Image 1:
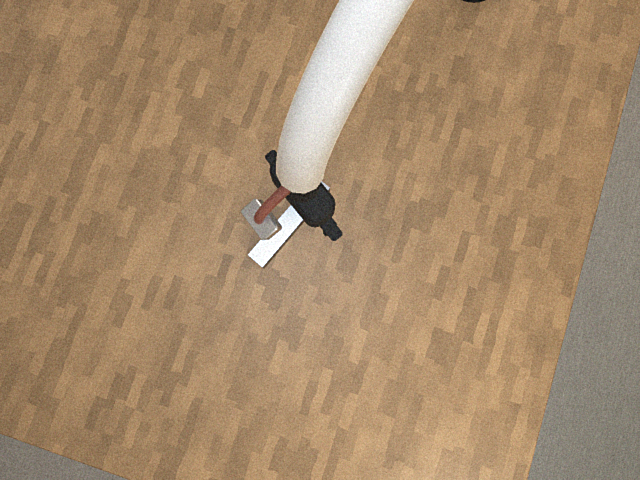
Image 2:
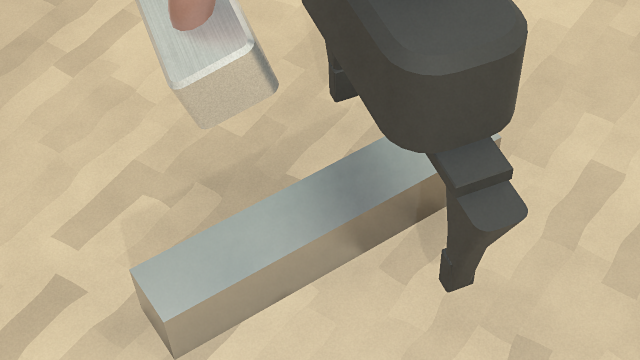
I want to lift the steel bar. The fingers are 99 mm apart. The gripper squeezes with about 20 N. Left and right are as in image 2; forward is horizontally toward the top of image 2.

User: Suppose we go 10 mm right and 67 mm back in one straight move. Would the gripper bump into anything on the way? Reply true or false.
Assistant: true
